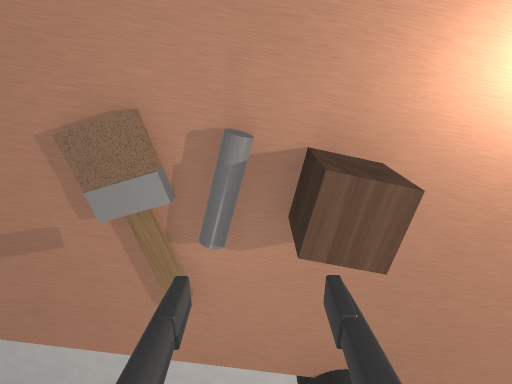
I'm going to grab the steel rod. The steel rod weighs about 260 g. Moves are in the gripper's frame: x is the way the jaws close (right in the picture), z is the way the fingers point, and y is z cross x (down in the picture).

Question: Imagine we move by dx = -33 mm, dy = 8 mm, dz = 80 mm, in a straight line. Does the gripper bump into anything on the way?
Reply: No.

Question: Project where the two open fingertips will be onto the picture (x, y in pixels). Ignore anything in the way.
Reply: (168, 225) and (252, 224)

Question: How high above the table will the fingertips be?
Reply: 27 mm

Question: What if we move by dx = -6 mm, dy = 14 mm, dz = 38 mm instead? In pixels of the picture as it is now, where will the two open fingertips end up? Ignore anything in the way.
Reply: (196, 266) and (298, 265)

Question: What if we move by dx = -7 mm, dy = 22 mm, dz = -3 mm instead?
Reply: (178, 332) and (307, 331)

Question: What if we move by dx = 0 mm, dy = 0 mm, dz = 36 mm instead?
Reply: (203, 248) and (310, 247)

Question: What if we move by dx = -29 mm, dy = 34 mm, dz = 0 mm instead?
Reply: (139, 345) and (261, 344)

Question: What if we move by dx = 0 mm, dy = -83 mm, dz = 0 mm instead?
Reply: (169, 101) and (342, 100)

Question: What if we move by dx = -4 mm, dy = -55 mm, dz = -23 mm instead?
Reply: (145, 199) and (339, 198)

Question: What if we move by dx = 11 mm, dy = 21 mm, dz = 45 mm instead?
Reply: (226, 269) and (324, 269)

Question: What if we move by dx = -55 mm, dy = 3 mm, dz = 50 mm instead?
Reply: (119, 241) and (217, 240)
